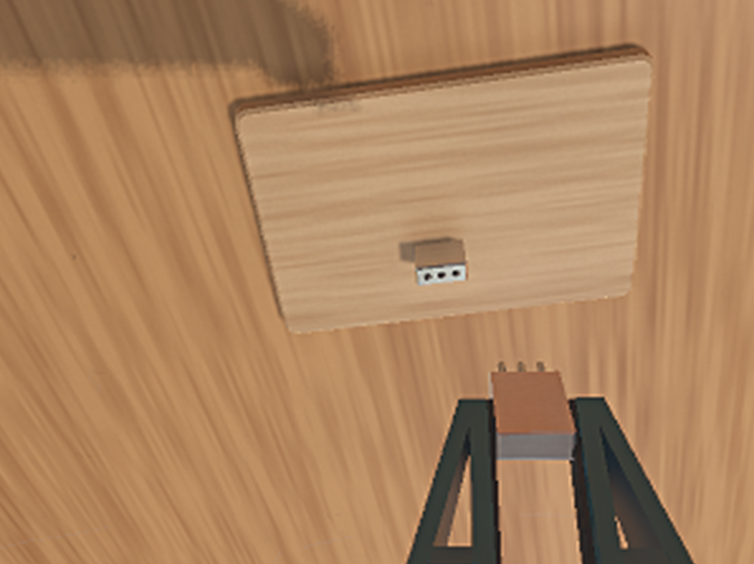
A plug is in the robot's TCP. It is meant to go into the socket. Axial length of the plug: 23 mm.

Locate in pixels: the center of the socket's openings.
[441, 275]
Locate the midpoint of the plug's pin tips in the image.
[520, 365]
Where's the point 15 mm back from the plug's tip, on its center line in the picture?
[529, 414]
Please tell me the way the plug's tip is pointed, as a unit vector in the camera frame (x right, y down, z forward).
[0.09, -0.47, 0.88]
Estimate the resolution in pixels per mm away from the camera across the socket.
4.4
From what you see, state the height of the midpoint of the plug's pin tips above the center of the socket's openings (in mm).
46.7
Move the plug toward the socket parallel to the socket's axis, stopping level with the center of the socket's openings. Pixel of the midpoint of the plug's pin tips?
[483, 169]
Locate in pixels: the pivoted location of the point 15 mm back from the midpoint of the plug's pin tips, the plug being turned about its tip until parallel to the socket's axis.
[536, 449]
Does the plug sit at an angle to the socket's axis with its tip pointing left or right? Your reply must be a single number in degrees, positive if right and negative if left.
+1
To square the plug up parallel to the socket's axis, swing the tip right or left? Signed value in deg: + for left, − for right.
+1
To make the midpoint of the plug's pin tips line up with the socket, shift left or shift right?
Left
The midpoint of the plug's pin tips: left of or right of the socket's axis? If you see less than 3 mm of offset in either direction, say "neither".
Right
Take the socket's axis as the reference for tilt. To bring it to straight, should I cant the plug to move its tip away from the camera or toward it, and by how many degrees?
Tip toward the camera, 21°
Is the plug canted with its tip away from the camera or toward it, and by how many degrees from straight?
Tip away from the camera, 21°
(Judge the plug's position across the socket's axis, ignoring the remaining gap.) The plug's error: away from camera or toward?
Toward the camera.
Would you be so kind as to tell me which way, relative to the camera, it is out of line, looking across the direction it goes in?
Toward the camera
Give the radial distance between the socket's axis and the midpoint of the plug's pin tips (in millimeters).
22.3
